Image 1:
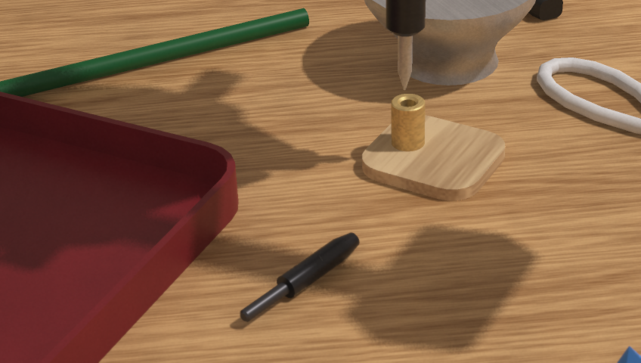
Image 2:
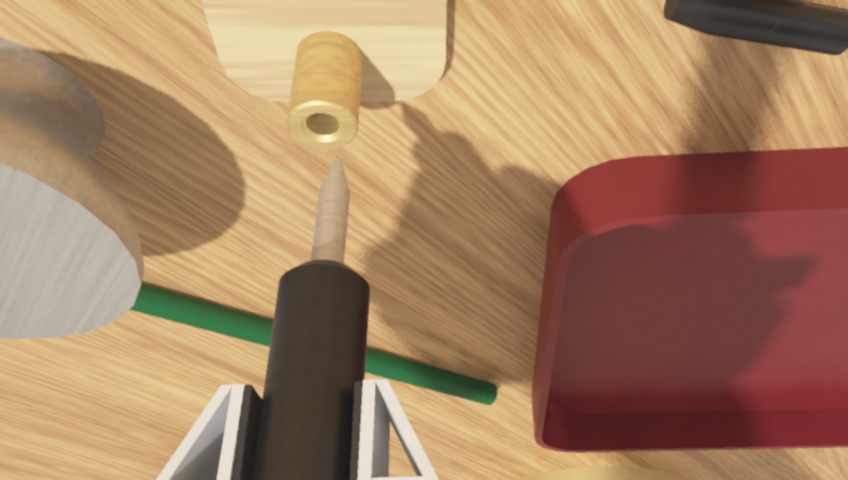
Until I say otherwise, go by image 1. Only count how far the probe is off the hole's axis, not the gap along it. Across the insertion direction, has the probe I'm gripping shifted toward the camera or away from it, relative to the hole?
It has shifted toward the camera.
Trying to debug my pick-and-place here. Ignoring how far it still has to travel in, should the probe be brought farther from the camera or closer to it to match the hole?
Farther
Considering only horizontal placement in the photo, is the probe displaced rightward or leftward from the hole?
It's displaced leftward.
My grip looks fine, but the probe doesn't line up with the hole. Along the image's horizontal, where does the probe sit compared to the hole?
To the left of it.
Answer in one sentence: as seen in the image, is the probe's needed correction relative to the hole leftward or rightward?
Its needed correction is rightward.
